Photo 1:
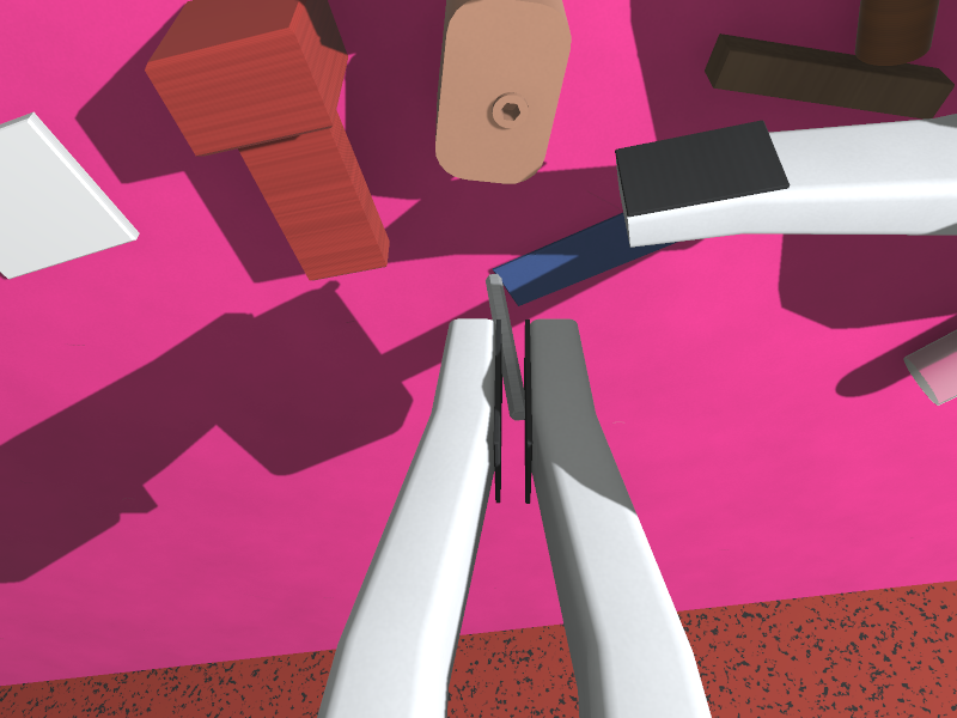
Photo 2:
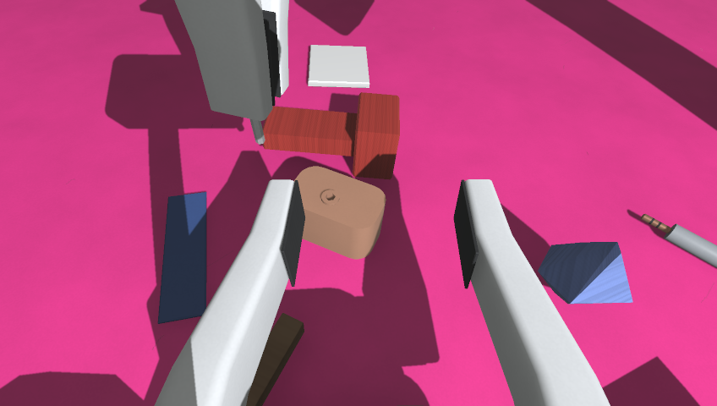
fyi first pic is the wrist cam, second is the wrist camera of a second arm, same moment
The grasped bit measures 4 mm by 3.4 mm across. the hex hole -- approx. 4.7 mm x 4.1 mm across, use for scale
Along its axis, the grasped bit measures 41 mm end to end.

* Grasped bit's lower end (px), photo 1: (493, 278)
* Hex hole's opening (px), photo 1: (510, 111)
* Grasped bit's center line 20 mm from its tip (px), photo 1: (504, 339)
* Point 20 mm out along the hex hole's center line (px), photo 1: (515, 161)
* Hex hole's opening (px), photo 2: (330, 196)
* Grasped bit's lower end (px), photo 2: (260, 141)
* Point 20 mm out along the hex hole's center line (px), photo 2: (330, 164)
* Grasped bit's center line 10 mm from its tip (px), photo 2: (256, 124)
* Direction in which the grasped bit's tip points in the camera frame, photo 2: [-0.02, 0.57, 0.82]
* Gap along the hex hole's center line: 19.4 mm
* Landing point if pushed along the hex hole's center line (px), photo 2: (265, 173)
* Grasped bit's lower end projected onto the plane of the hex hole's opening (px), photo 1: (490, 229)
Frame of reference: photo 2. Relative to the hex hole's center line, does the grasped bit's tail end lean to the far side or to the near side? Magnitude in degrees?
4.6° to the near side
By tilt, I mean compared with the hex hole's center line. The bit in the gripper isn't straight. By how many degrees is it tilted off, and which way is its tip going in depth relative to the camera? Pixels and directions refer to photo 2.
4.6°, tip away from the camera
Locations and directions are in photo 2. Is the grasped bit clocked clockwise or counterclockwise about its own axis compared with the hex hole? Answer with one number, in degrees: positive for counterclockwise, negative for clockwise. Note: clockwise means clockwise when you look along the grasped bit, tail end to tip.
9.9
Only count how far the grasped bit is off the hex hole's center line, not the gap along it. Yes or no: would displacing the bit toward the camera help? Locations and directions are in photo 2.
Yes
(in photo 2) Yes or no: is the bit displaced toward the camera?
No
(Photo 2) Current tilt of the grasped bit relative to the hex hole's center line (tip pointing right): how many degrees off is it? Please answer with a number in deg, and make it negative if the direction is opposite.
2.9
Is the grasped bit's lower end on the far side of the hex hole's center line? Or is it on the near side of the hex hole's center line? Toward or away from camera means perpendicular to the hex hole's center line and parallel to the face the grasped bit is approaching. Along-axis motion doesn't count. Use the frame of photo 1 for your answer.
Far side
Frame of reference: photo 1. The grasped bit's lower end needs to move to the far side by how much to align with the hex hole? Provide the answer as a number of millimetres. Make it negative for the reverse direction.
-32.1
